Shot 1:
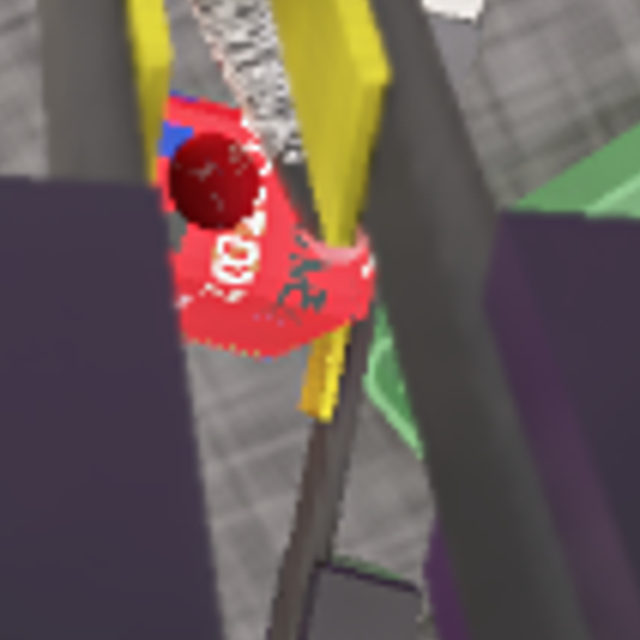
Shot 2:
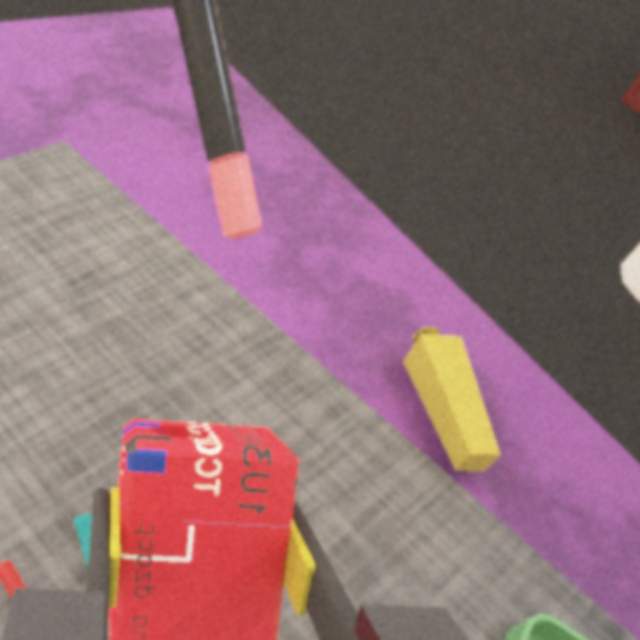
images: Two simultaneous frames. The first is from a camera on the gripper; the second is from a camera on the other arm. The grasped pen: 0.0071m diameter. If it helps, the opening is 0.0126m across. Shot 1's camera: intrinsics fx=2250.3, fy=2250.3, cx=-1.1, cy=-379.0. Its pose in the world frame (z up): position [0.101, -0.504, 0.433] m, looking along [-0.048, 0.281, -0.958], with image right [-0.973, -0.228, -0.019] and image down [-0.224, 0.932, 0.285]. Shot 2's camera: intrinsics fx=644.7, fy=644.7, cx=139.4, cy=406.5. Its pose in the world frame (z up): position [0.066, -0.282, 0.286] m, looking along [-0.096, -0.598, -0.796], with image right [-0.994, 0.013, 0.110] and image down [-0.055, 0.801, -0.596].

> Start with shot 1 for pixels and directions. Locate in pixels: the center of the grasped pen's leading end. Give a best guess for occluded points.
x=337, y=232
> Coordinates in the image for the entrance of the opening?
x=214, y=181
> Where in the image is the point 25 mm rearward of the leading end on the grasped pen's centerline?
x=320, y=190
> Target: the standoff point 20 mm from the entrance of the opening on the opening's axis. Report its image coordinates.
x=251, y=150
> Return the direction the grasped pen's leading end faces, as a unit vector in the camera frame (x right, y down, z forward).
[0.20, 0.41, 0.89]
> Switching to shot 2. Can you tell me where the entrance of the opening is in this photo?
x=181, y=430
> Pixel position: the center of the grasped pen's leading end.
x=243, y=235
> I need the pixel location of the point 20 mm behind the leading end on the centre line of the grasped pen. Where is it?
x=219, y=122
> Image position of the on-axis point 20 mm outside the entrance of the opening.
x=189, y=337
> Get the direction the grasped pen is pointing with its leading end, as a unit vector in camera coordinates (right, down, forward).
[0.26, 0.93, 0.27]
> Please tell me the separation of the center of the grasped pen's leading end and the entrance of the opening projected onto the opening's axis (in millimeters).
40.4
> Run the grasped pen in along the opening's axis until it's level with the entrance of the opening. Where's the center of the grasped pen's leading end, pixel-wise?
x=222, y=446
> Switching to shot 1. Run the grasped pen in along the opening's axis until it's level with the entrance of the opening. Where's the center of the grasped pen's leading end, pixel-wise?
x=250, y=284
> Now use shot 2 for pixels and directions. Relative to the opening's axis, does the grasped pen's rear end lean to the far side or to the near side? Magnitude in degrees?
7° to the near side
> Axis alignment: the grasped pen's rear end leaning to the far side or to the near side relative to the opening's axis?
near side
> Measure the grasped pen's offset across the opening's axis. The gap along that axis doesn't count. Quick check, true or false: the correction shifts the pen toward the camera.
False
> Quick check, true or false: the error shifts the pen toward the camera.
True
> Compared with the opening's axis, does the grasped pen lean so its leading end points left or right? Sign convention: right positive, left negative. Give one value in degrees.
+18
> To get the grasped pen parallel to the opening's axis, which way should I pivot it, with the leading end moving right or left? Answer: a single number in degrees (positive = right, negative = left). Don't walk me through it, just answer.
-18
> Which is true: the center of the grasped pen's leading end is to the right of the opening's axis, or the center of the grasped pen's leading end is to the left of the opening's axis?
right
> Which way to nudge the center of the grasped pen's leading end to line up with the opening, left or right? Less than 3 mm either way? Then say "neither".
left
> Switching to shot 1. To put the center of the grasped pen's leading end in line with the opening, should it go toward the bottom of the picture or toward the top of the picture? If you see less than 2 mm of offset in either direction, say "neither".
up
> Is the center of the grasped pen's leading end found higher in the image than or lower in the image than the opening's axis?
lower
